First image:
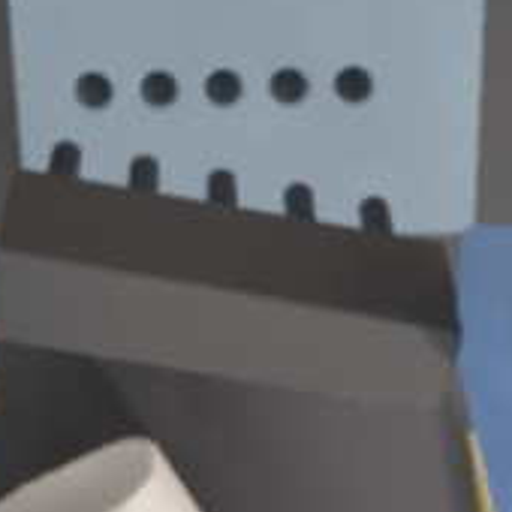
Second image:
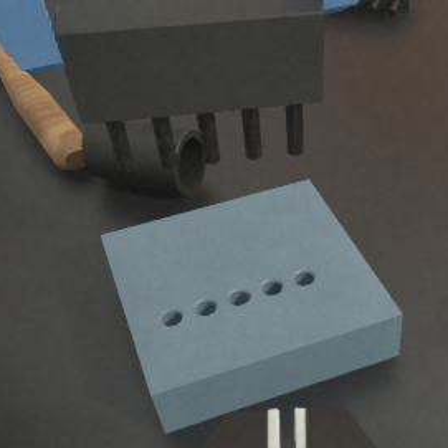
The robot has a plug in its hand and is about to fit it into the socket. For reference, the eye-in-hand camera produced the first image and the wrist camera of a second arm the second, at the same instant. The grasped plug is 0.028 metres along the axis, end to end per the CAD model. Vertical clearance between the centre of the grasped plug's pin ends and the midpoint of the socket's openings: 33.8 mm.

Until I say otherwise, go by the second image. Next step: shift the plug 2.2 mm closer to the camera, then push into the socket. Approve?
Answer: Not yet. Tilt the plug's rear end 5 deg farther from the camera, pivoting on its leading end. Twist it 13 deg counterclockwise, as seen from its rear end. Then make that move, and slide it straight in.

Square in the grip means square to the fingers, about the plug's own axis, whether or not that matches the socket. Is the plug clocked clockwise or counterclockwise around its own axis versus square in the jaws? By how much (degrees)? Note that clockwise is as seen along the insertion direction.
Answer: Clockwise, 12 deg

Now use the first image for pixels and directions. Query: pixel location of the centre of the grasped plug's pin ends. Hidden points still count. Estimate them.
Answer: (221, 181)

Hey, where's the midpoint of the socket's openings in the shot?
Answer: (222, 88)

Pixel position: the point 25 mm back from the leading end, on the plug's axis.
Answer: (223, 318)

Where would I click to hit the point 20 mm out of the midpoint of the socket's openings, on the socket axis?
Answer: (222, 150)

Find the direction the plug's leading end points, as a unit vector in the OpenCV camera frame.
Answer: [-0.01, -0.46, 0.89]

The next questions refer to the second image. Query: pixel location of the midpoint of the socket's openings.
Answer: (238, 296)

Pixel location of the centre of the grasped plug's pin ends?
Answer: (212, 159)

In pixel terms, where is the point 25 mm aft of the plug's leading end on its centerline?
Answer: (191, 24)

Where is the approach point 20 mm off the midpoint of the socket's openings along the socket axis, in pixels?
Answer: (226, 225)

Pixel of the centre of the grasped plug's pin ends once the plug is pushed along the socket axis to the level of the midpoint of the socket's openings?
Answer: (235, 290)

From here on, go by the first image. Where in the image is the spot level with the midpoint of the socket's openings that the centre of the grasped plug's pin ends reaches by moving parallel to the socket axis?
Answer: (221, 71)
